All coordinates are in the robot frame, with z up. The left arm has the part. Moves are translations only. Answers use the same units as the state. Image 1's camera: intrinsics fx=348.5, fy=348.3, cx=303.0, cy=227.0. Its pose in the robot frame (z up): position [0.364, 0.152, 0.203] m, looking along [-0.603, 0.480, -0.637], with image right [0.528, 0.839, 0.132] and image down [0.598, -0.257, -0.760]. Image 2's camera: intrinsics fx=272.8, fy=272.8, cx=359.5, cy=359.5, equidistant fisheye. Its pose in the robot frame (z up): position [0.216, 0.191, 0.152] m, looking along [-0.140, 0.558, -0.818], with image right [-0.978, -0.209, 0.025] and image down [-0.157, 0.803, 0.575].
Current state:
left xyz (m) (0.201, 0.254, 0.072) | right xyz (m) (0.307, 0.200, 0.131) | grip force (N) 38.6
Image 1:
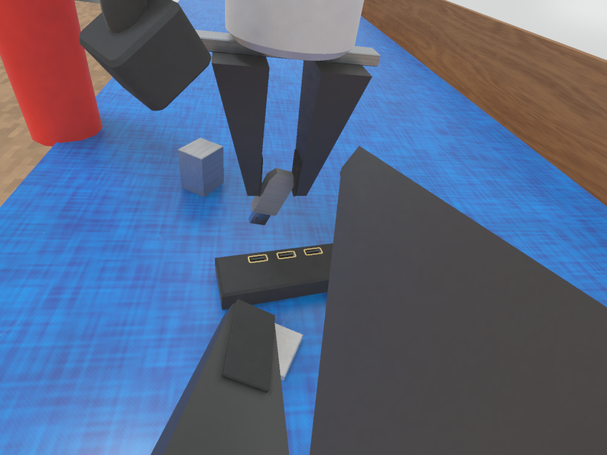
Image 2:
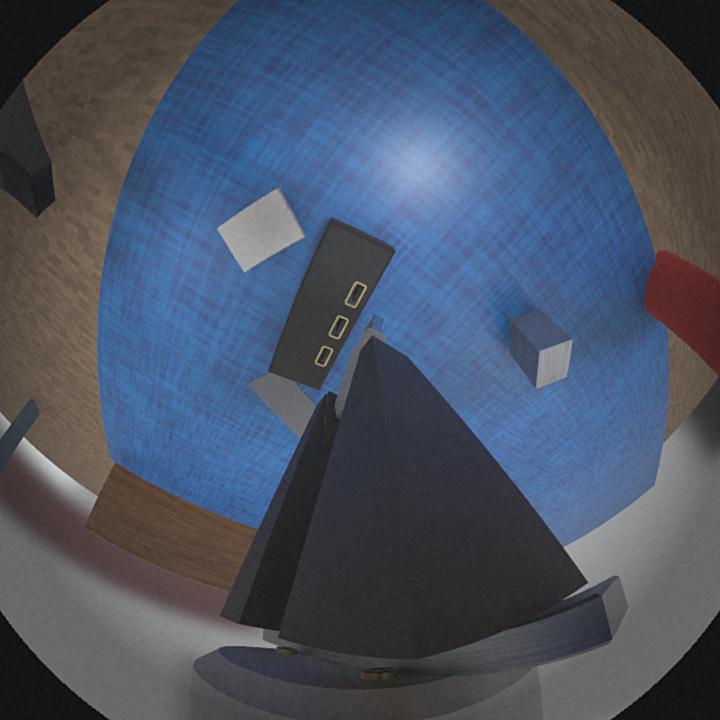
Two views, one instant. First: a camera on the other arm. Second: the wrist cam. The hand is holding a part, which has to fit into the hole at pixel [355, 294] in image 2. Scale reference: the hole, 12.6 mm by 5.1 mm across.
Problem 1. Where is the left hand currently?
(0.201, 0.254, 0.072)
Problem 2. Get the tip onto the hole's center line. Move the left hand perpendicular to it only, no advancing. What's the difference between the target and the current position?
(0.008, -0.001, 0.000)
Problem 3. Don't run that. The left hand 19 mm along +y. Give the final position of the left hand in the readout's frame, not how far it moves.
(0.201, 0.273, 0.072)
